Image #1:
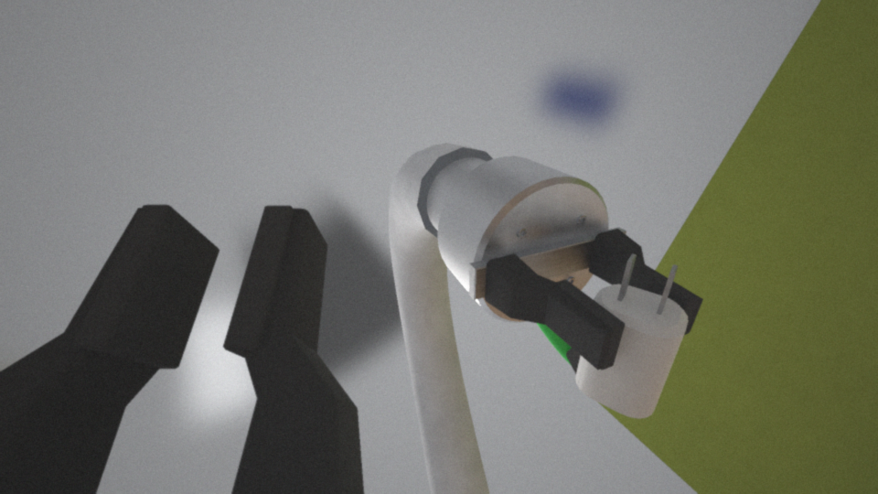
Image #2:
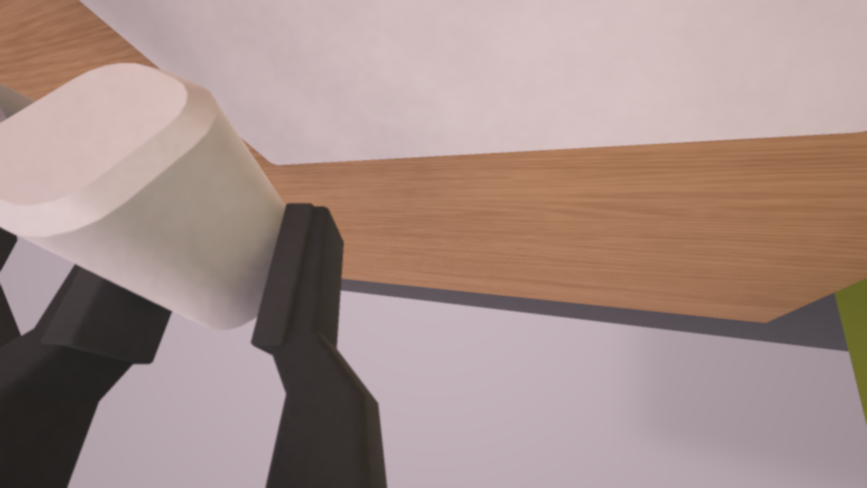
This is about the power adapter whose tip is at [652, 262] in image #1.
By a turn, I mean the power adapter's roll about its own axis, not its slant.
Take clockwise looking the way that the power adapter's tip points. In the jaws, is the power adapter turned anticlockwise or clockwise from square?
Clockwise
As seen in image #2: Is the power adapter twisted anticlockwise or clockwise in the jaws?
Clockwise
